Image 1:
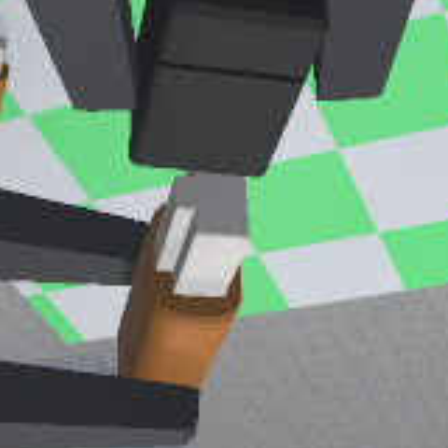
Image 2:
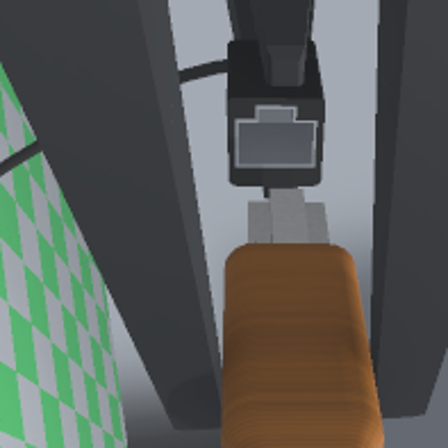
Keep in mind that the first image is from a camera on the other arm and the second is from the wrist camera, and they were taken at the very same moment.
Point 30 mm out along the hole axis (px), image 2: (282, 249)
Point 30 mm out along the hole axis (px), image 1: (153, 251)
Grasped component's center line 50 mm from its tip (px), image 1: (153, 367)

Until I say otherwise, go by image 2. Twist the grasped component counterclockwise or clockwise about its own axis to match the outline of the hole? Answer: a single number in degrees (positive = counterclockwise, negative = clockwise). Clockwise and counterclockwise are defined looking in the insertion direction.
1.0

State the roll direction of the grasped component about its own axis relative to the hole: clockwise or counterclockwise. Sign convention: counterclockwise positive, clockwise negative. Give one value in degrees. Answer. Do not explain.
-1.0
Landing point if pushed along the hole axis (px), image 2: (281, 176)

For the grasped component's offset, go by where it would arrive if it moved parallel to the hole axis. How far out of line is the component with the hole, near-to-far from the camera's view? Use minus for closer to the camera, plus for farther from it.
+6 mm
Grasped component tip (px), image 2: (285, 220)
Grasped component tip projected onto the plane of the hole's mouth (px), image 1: (247, 127)
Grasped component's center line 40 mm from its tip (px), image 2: (298, 398)
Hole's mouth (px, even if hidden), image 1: (197, 114)
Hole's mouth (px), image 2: (275, 143)
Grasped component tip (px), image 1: (221, 194)
